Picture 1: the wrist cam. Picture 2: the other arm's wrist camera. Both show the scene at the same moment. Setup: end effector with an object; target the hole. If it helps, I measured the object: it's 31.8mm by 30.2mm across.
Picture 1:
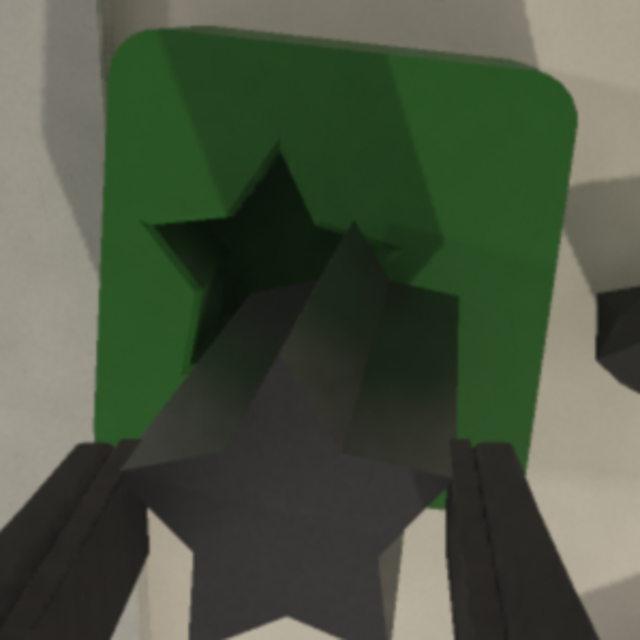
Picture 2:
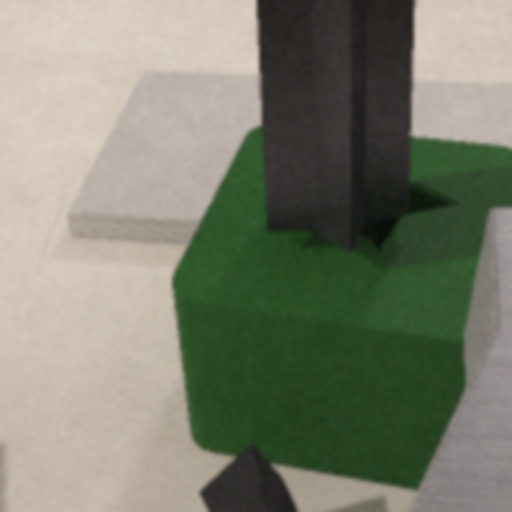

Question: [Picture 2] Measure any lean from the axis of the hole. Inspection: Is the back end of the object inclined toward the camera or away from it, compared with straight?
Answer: The back end is inclined 2° away from the camera.
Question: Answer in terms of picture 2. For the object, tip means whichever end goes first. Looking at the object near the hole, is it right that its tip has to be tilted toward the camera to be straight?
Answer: No
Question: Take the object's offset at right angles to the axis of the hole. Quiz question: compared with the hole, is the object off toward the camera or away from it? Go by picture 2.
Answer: Toward it
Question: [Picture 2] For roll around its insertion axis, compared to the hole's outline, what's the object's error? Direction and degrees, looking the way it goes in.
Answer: Counterclockwise 6°
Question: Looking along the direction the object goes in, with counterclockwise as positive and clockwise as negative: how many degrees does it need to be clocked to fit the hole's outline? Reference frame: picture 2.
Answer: -6°
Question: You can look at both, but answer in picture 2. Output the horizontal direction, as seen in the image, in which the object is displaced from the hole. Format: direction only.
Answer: left
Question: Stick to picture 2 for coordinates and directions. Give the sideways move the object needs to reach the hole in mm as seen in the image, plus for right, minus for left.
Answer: +8.0 mm
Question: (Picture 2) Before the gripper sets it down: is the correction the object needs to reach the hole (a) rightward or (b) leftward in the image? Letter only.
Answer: a
